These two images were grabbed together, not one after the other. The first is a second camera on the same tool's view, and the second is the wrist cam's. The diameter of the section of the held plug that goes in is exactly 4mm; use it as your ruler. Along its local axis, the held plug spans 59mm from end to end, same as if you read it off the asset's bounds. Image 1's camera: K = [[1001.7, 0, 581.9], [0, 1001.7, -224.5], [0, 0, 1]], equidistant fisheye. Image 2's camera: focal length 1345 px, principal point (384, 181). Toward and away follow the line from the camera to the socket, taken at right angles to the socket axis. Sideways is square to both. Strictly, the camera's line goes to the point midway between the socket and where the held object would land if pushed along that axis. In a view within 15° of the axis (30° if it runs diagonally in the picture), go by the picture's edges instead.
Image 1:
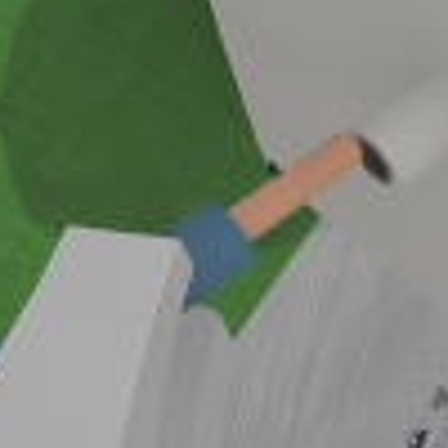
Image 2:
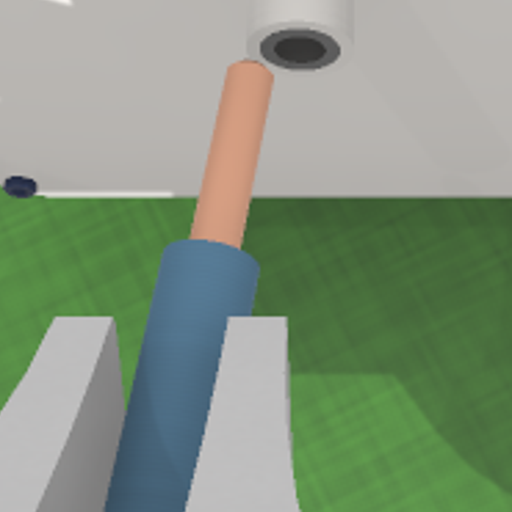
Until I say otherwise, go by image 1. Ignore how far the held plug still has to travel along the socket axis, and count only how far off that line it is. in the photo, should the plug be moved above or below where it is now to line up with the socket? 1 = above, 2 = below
2
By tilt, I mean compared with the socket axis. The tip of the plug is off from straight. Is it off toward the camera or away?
away
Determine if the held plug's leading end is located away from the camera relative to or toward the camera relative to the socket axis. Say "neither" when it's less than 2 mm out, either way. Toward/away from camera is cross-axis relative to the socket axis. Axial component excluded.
Toward
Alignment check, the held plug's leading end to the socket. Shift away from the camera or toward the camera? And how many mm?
Away, 3.0 mm
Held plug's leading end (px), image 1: (352, 144)
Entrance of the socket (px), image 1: (371, 160)
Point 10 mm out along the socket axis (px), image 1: (306, 212)
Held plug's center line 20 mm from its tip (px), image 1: (214, 243)
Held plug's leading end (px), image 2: (251, 69)
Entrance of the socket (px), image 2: (300, 49)
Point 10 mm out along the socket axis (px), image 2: (296, 156)
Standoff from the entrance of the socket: 1.7 mm
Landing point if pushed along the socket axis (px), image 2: (252, 51)
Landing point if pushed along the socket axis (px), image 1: (364, 136)
